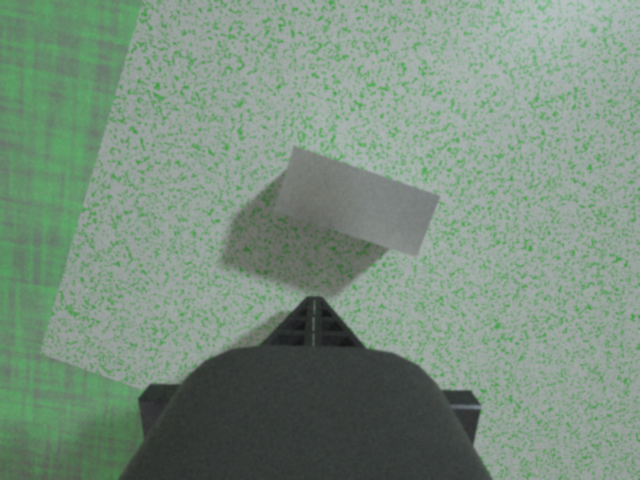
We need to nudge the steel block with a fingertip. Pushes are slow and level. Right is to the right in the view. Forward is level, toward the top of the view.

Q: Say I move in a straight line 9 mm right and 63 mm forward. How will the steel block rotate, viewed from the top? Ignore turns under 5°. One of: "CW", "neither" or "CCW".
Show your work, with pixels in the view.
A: The push goes from [314, 305] to [331, 183].
In the view, it goes mostly up.
The center of mass is at [352, 202].
The push's line passes left of the center of mass.
Pushing up, left of the center of mass, turns it clockwise.
Answer: CW

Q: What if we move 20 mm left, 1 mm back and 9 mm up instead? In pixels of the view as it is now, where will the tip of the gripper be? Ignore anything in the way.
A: [273, 315]

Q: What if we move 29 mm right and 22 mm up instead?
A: [378, 324]
